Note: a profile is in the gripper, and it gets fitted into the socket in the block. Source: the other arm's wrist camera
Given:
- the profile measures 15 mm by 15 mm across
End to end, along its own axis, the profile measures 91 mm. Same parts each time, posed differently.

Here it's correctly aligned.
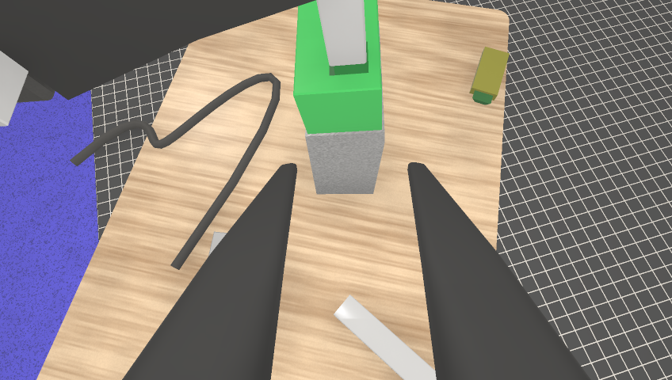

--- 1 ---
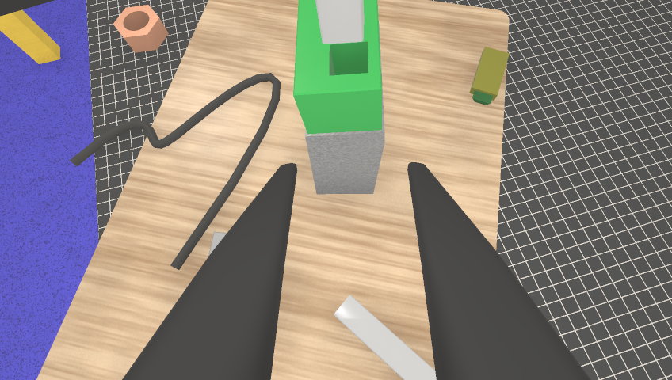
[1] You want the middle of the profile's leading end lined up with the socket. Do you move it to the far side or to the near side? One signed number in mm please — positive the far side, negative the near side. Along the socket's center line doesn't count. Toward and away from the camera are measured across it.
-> 1.9

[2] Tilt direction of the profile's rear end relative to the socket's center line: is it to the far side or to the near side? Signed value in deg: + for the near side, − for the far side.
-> -10

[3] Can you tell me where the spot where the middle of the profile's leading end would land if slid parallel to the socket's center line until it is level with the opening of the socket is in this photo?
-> [347, 62]

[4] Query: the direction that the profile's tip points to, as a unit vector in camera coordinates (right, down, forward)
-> [0.11, 0.51, 0.85]

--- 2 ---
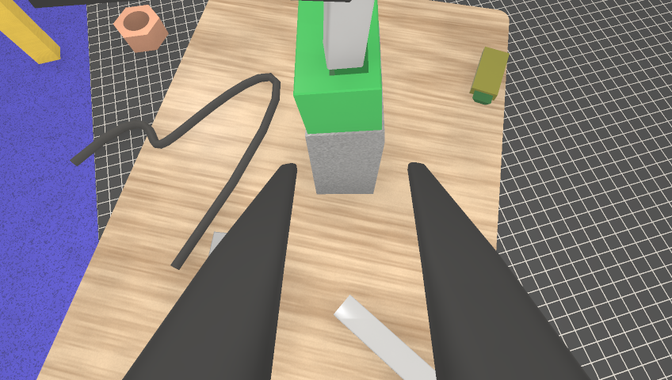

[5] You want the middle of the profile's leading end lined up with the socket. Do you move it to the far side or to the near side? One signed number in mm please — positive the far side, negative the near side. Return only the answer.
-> -1.5

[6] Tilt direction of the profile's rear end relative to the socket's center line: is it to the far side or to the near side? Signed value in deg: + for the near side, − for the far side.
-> 1

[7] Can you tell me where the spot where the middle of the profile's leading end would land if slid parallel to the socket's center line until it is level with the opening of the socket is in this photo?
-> [343, 56]

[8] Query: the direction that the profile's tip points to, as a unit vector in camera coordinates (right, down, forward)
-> [-0.05, 0.35, 0.93]

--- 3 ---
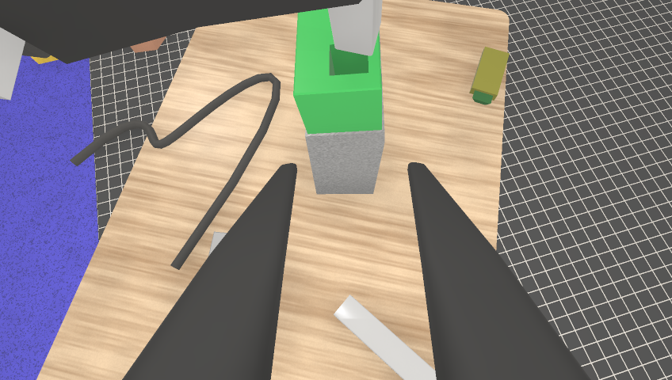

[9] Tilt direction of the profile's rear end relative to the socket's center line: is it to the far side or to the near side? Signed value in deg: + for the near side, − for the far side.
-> 15

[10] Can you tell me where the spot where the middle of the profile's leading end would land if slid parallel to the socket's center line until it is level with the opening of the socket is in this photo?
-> [359, 57]

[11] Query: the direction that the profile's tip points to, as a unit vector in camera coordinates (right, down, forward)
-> [0.09, 0.11, 0.99]

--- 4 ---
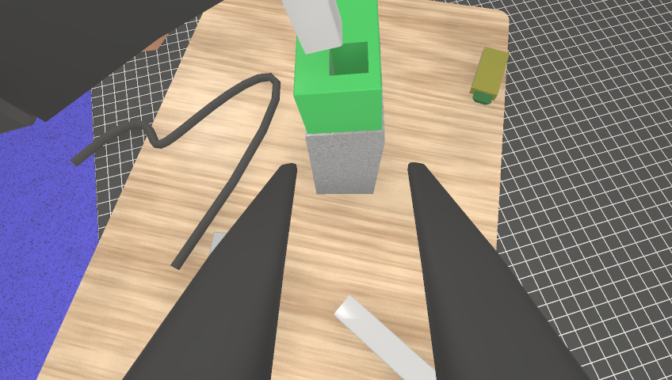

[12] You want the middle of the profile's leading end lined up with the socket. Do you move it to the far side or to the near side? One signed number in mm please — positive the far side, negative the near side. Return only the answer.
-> -1.4

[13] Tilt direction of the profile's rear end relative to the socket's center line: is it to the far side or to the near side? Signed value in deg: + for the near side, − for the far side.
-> -6

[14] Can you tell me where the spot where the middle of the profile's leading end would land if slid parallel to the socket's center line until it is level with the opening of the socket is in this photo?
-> [327, 59]

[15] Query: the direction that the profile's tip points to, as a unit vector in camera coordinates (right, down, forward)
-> [0.26, 0.42, 0.87]

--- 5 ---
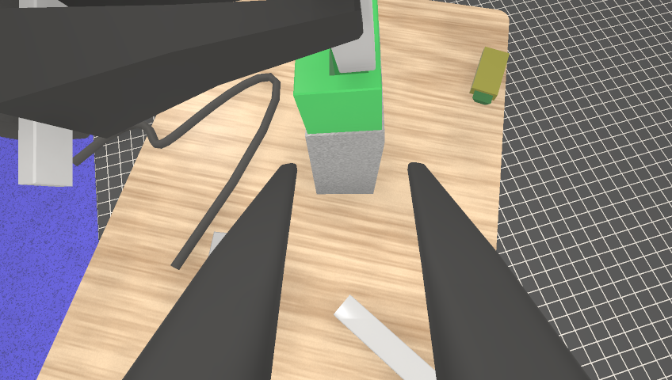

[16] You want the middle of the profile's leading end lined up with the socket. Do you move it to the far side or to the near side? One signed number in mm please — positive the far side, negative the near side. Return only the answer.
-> 0.5

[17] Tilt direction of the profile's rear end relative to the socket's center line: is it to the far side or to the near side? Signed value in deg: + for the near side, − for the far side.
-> 18

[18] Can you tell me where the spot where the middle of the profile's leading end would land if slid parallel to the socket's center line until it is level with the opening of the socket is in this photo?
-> [357, 58]

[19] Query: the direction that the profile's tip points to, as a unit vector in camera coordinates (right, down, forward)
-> [0.13, 0.04, 0.99]

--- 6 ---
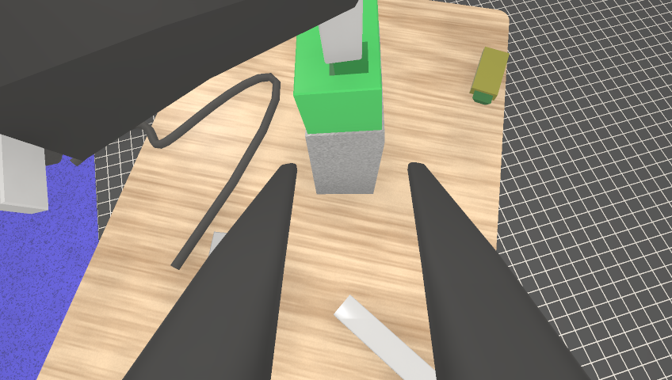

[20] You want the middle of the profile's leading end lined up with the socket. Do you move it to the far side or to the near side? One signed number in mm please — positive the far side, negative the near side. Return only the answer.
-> -1.7

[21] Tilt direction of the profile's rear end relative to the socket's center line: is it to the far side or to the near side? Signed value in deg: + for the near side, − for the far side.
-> 12

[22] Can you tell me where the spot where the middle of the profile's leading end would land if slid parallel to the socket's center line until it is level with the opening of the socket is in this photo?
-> [343, 55]

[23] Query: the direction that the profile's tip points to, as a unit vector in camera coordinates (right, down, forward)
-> [0.06, 0.17, 0.98]

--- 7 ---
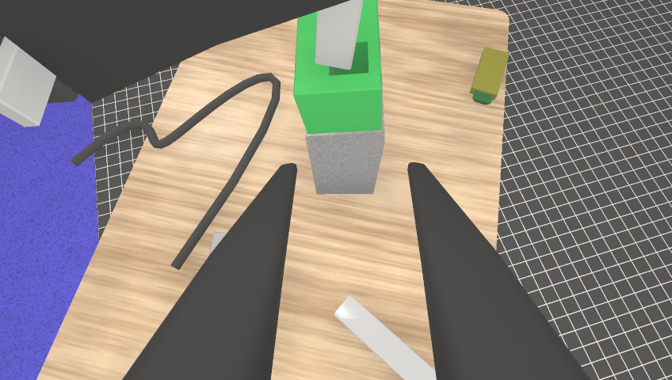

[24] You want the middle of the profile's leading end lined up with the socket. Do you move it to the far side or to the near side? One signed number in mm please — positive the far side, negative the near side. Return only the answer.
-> -2.2

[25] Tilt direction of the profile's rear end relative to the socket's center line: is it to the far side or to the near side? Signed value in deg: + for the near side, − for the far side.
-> 0

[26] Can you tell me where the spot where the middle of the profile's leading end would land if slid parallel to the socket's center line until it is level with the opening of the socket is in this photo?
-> [336, 56]

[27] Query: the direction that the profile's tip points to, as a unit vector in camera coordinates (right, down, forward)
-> [-0.08, 0.39, 0.92]
